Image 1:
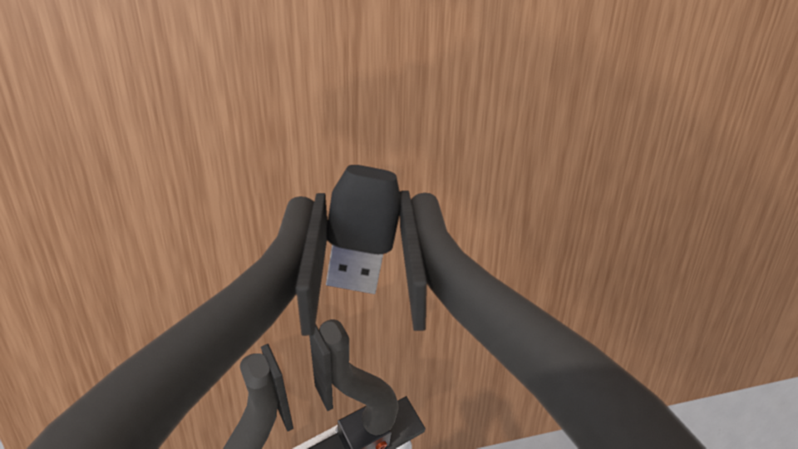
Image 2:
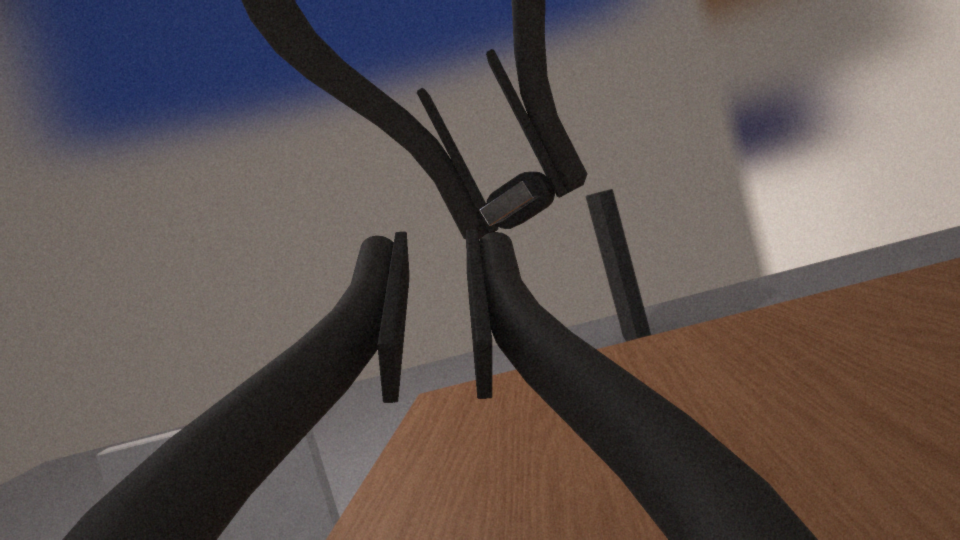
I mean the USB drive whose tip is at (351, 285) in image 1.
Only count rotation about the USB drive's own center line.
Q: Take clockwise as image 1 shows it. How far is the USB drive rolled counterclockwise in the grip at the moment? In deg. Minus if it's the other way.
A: -5
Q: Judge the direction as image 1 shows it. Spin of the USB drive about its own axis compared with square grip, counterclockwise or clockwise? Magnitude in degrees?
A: 5° clockwise
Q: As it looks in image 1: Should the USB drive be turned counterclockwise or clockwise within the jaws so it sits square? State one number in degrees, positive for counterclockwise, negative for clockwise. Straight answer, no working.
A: 5
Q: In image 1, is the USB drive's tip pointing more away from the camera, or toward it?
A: away
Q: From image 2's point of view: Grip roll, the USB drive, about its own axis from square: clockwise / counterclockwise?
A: counterclockwise
